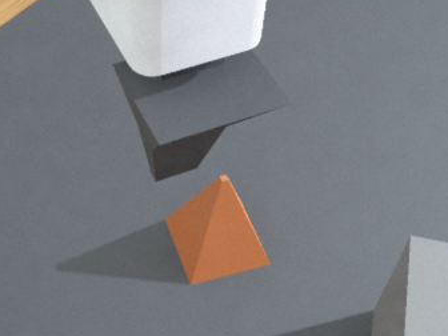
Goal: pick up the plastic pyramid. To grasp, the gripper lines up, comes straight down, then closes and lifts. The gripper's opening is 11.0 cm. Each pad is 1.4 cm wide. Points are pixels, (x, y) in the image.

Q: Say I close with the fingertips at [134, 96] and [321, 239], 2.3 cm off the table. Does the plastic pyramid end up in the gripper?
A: No.
